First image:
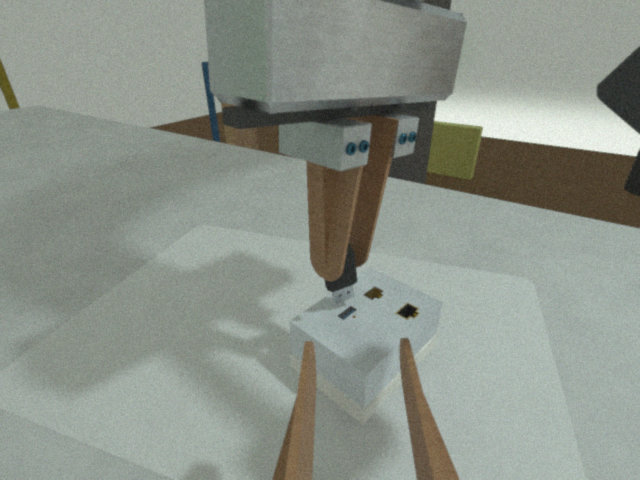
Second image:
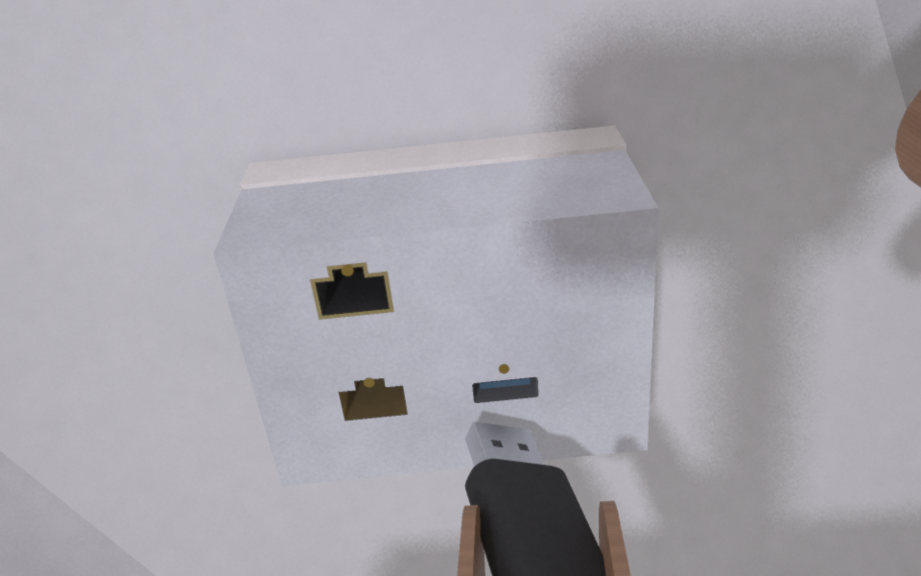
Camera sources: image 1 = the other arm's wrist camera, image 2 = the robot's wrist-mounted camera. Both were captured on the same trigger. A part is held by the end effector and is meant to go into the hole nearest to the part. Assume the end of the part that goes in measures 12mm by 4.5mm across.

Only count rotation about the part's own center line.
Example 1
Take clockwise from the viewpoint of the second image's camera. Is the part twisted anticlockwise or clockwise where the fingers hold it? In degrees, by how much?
clockwise, 26°
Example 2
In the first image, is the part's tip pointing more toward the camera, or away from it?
away
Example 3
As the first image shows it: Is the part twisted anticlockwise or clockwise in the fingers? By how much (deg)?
clockwise, 26°
